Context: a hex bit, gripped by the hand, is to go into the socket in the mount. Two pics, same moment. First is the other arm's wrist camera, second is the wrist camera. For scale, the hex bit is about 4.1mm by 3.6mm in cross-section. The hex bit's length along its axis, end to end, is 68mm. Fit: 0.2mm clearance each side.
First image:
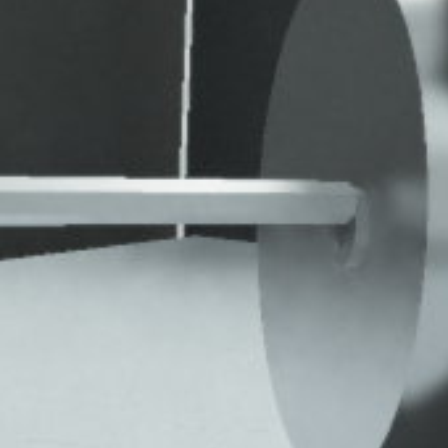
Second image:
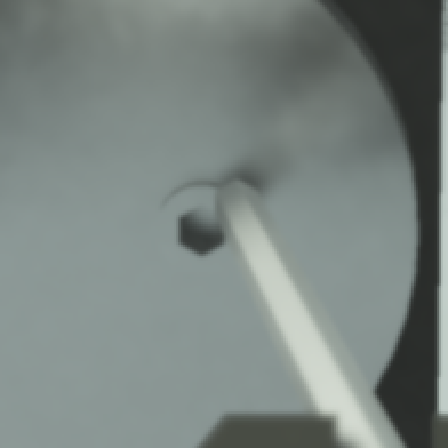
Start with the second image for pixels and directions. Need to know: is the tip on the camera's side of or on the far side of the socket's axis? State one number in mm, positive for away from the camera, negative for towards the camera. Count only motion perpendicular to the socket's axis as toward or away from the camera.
-3.5

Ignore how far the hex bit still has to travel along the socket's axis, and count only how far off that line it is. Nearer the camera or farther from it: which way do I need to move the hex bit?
Farther from it.

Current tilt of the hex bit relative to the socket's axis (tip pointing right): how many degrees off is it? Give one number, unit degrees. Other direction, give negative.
-11

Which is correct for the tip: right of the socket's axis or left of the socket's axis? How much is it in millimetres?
Right, 2.0 mm

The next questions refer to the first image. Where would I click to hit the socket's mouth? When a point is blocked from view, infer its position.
(342, 226)

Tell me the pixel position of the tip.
(349, 202)

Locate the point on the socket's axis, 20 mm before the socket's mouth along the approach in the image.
(147, 221)

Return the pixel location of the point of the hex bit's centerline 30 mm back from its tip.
(56, 201)

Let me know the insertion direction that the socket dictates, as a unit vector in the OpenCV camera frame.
[0.96, 0.00, 0.28]

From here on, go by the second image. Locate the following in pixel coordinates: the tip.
(235, 201)

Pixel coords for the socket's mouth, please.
(201, 230)

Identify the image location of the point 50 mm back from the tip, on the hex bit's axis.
(343, 412)

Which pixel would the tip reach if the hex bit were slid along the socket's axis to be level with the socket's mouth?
(236, 200)

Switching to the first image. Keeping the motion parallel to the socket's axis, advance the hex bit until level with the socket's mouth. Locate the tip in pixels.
(353, 202)
